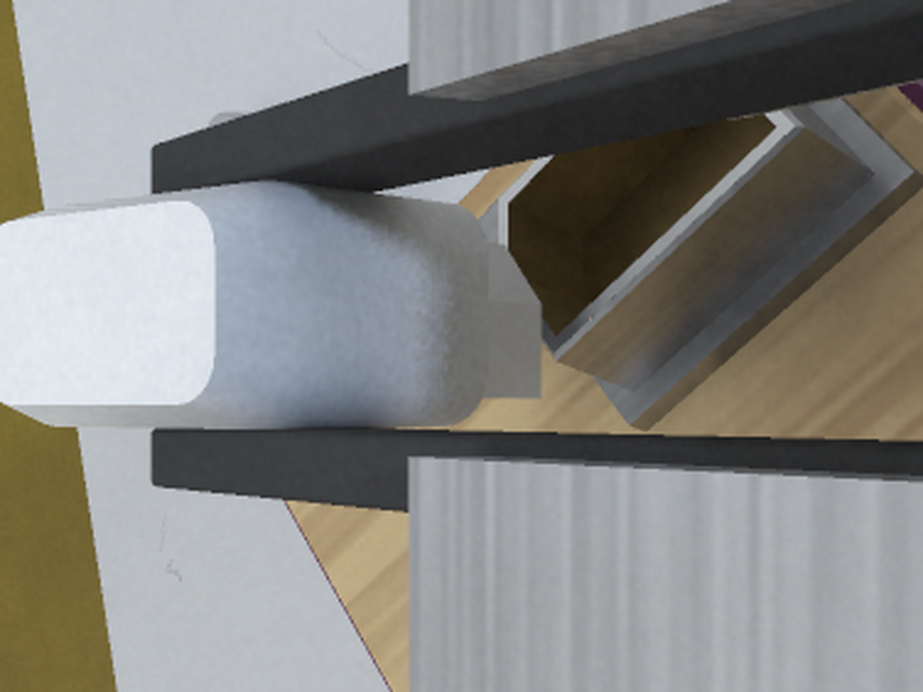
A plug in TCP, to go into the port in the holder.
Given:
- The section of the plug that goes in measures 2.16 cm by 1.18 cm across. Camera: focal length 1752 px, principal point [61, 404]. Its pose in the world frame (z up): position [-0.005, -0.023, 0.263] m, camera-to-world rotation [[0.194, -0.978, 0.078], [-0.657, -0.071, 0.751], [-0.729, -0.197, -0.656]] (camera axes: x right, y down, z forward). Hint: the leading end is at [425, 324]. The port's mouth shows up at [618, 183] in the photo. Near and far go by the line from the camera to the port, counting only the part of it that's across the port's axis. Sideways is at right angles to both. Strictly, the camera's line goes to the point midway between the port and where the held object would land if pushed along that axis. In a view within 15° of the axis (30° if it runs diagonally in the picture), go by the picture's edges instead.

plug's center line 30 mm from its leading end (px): [159, 311]
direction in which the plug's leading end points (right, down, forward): [0.75, 0.00, 0.67]
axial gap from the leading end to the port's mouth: 4.3 mm
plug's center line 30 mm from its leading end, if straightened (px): [166, 225]
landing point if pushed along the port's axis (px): [457, 336]
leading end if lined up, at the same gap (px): [588, 167]
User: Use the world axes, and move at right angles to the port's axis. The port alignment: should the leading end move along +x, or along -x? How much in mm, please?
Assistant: +x, 12.6 mm
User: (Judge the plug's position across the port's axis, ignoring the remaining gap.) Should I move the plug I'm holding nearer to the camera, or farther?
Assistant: I should move it nearer.
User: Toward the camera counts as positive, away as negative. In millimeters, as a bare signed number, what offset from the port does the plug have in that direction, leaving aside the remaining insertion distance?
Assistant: -7.3
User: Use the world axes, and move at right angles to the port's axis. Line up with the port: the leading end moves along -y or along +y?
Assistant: -y
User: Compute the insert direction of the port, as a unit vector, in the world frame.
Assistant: [0.00, 0.00, -1.00]
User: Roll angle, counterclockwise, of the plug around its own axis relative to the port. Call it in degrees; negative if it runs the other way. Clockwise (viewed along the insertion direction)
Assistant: -43
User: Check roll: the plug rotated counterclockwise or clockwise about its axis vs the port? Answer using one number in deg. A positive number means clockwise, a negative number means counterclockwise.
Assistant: 43
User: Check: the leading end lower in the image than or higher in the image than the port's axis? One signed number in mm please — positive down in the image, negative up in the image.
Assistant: 16.0
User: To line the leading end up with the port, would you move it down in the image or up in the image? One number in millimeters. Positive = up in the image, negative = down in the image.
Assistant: 16.0
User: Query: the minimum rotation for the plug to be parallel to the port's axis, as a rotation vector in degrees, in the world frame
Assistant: [-1, 11, 0]
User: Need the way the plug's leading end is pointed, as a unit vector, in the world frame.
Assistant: [0.20, 0.01, -0.98]
